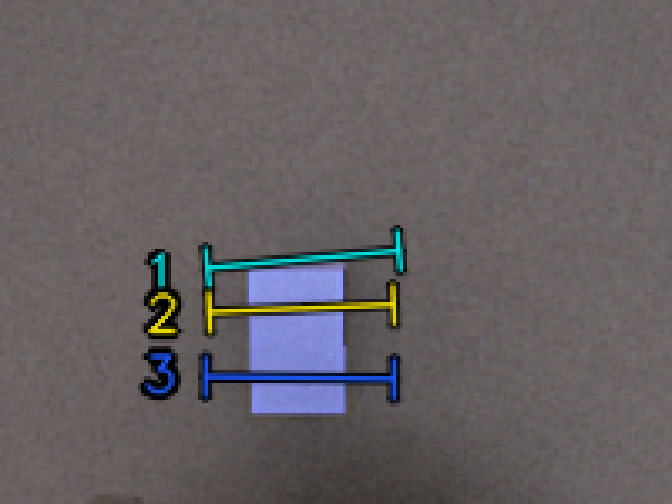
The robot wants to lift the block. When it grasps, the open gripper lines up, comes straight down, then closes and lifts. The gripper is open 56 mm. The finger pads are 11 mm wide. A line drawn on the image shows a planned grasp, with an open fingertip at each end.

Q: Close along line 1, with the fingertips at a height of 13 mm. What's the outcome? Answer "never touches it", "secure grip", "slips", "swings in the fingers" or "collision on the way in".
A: secure grip
